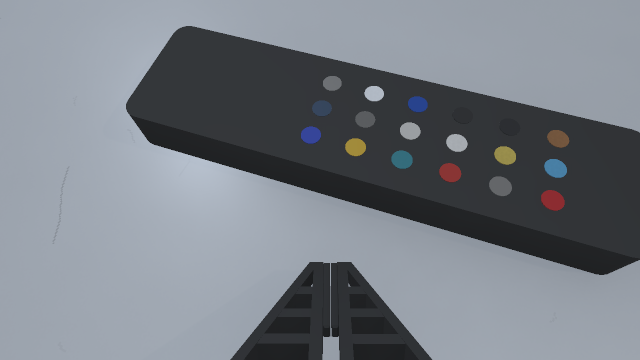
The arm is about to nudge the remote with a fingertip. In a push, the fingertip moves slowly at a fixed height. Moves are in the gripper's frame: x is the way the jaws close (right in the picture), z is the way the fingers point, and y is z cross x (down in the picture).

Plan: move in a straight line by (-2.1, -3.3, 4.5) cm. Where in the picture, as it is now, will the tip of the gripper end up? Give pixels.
(272, 119)

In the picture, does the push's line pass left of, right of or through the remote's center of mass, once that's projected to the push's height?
Left of it

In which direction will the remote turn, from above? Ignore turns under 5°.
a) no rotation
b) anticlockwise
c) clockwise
c

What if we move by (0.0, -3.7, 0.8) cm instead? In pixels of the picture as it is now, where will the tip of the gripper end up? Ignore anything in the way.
(329, 145)

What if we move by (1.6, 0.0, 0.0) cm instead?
(382, 267)
